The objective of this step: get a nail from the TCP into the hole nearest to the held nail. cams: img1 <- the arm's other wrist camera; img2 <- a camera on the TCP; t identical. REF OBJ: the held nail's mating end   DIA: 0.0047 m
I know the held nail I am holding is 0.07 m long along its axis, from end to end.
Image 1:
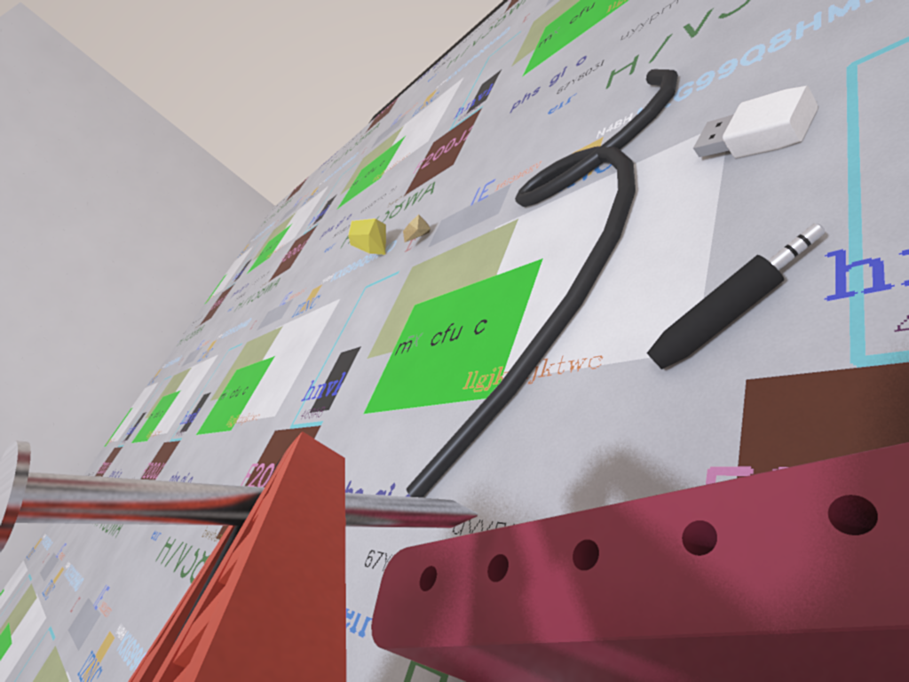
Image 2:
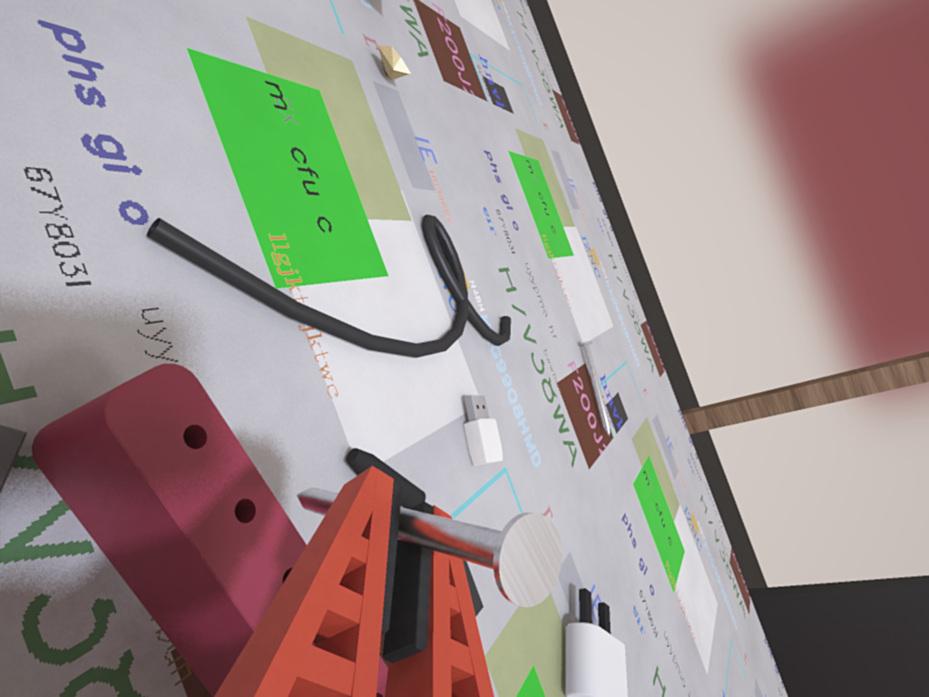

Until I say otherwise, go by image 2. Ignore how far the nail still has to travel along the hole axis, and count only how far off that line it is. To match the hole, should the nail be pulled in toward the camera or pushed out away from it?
Pulled in

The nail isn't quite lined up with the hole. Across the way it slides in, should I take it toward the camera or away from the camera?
toward

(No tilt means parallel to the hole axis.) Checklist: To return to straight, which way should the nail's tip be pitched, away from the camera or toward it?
The tip should be pitched 19° toward the camera.

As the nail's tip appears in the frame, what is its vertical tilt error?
Tip tilted up

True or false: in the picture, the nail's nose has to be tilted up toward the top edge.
False
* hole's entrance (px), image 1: (497, 567)
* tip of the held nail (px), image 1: (476, 514)
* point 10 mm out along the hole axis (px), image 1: (461, 547)
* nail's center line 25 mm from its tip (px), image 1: (369, 510)
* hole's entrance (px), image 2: (245, 510)
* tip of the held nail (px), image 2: (298, 495)
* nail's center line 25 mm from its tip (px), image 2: (352, 510)
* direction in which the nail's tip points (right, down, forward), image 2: [-0.62, 0.10, 0.78]
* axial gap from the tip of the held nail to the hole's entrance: 9.9 mm
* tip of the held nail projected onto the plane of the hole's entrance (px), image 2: (269, 502)
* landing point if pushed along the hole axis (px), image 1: (510, 536)
